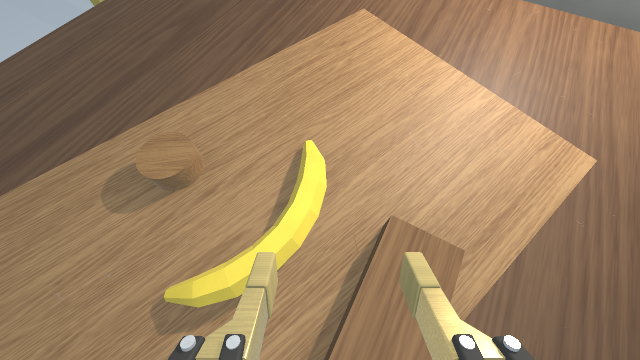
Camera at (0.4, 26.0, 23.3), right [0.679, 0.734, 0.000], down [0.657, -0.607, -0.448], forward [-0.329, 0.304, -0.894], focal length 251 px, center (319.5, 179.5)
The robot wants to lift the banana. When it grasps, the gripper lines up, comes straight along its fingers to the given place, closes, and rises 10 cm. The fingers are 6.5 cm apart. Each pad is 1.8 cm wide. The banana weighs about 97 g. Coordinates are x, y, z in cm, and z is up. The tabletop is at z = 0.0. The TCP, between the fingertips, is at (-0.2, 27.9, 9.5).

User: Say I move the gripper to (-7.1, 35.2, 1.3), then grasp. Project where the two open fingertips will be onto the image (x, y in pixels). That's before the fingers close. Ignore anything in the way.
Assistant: (304, 173) and (369, 173)

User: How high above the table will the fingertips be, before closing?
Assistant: 1.3 cm

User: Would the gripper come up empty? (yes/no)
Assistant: yes

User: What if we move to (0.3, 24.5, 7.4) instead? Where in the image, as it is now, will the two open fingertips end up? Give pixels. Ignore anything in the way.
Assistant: (239, 325) and (357, 325)

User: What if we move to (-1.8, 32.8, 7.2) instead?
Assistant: (323, 203) and (418, 203)
